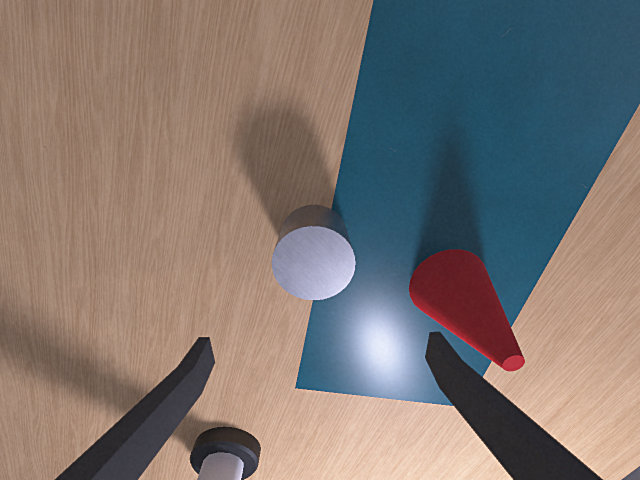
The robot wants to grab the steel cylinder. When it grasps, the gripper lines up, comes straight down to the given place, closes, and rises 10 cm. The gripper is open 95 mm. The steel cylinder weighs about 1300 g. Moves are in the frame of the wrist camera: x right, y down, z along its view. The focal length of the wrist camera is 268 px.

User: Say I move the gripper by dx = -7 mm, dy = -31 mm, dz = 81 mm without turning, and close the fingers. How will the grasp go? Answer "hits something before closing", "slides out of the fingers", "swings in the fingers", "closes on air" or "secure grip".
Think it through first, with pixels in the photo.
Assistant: Open fingertips: (246, 263) and (373, 260)
Their height above the table: 53 mm
Way in: clear.
The fingers overlap it by 3 mm from their tips.
Width at the pads: 61 mm
Once gripped, the pads press on it head-on.
Weight: about 1300 g
Center of mass: (313, 249), 1 mm horizontally from the middle of where it's gripped
The pads can hold that.
Answer: secure grip

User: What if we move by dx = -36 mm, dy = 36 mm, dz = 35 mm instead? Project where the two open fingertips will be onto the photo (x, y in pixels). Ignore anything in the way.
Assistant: (174, 388) and (340, 384)

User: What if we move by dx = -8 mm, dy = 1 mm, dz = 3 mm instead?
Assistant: (197, 349) and (406, 344)

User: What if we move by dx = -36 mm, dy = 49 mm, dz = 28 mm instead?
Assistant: (166, 418) and (340, 414)

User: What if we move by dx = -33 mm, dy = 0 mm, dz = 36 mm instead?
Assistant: (181, 324) and (345, 320)
